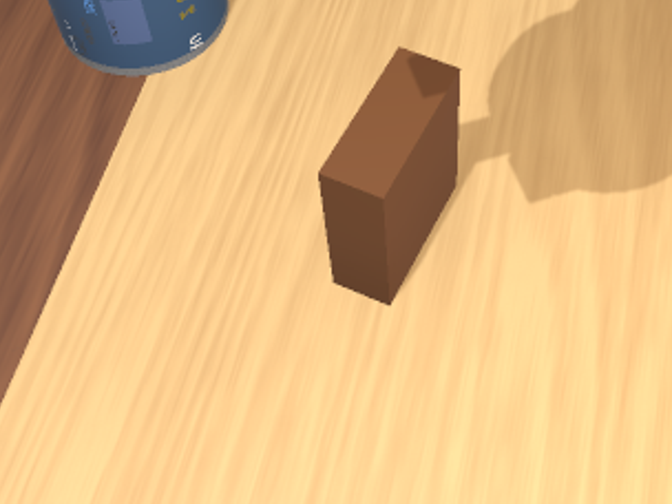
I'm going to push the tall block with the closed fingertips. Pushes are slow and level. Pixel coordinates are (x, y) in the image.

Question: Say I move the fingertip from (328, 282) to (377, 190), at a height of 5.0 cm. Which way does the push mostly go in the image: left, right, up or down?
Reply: up

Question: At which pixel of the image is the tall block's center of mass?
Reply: (394, 179)

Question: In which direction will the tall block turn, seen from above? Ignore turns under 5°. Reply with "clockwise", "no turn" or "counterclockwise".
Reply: no turn
